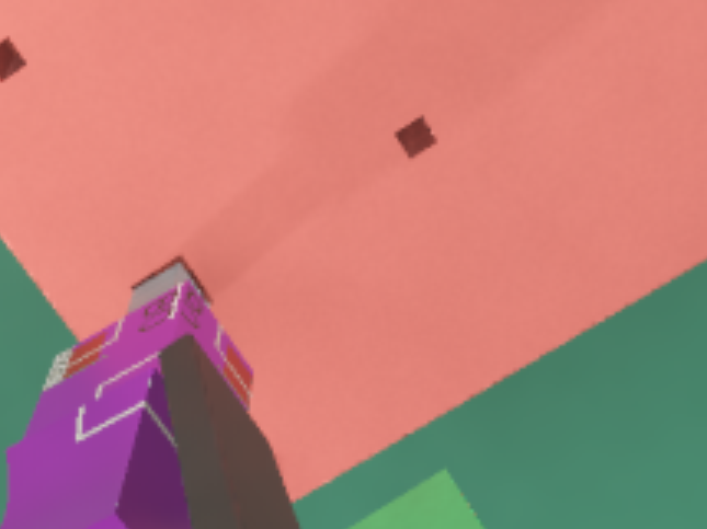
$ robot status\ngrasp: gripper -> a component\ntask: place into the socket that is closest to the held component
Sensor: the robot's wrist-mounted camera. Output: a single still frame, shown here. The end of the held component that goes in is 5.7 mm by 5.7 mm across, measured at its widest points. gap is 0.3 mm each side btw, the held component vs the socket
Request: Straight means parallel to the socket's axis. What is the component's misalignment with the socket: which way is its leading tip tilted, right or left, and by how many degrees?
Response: Right, 7 degrees
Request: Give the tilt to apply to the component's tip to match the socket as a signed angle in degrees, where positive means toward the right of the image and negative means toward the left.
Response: -7°
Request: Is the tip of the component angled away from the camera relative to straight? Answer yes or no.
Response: no
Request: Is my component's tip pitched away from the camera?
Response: No.
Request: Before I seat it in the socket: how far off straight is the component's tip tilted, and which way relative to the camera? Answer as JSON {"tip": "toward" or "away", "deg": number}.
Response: {"tip": "toward", "deg": 5}
